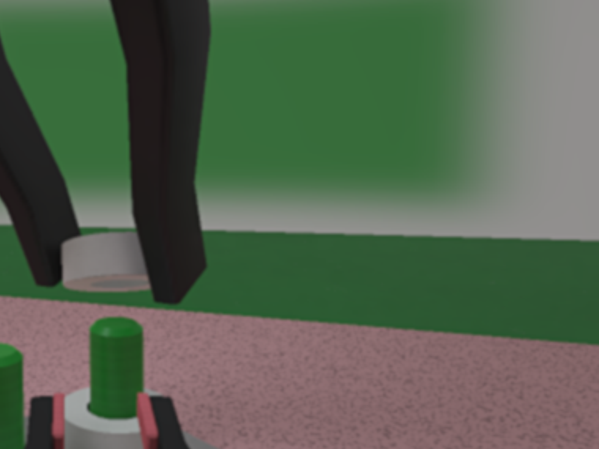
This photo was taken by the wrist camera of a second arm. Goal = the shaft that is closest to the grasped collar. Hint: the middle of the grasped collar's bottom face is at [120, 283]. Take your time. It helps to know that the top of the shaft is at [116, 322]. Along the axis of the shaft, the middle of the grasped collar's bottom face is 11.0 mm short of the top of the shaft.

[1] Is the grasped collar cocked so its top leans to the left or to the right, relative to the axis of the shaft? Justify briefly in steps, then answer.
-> Bottom at [120, 283]
10 mm back along its center line: [118, 253]
If it were straight, that would be at [120, 253]
The difference has a component of 1.3 px to the left
At about 3.05 px/mm, that's 1.3 / 3.05 = 0.4 mm
Its top leans asin(0.4 / 10) = 2° that way, so its bottom points to the right
Final answer: left
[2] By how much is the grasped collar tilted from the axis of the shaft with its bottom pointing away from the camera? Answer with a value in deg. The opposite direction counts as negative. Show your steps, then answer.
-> If it were straight, the grasped collar would be seen about 77° from end-on
It's seen about 98° from end-on
Its top leans 98 - 77 = 21° further from the camera, so its bottom points nearer to the camera
Final answer: -21
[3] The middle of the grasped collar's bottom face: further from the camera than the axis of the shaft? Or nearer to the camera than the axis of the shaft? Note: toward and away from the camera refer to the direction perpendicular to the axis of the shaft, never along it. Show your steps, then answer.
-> Bottom at [120, 283], shaft at [116, 322]
Gap along the axis ≈ 11.0 mm
Pushed straight on, it lands at [120, 316]
Its miss has a component of 5.7 px further from the camera
Scale that way ≈ 0.88 px/mm
Offset = 5.7 / 0.88 = 6.5 mm
Final answer: further
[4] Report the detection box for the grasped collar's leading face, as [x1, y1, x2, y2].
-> [63, 274, 177, 291]
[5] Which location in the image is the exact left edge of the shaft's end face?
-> [95, 322]
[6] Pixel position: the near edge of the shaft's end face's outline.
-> [116, 328]
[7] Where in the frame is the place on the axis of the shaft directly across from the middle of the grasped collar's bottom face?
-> [116, 288]
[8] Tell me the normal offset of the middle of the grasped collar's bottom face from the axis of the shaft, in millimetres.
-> 6.6 mm
